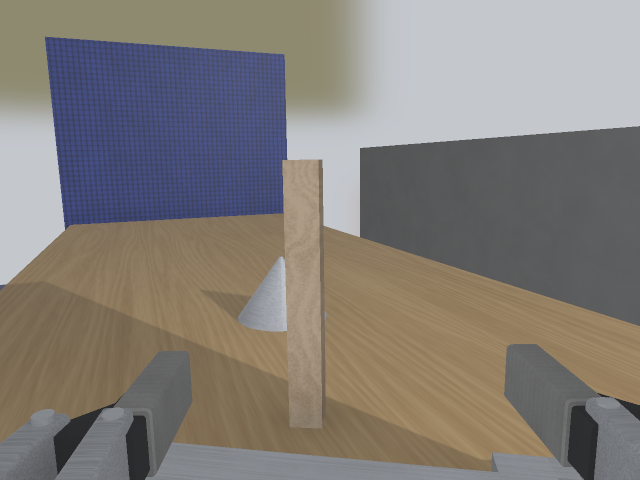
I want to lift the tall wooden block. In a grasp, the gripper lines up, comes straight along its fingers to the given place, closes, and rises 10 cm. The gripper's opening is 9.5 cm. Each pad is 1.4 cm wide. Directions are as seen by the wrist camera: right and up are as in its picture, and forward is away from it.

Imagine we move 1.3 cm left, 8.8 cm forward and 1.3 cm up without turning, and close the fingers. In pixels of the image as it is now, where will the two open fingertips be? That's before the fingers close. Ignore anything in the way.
[214, 298] and [407, 294]

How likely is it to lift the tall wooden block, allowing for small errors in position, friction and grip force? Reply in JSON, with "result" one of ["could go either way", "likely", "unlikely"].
{"result": "likely"}

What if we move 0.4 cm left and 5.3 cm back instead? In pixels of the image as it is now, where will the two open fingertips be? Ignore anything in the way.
[91, 461] and [592, 449]

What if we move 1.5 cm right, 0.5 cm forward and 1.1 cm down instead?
[243, 406] and [545, 400]

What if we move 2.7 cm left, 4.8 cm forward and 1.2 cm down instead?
[157, 372] and [392, 367]

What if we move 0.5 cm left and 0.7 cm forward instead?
[181, 370] and [481, 364]

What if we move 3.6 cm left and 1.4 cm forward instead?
[94, 363] and [380, 358]

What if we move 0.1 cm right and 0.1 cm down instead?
[195, 379] and [509, 373]
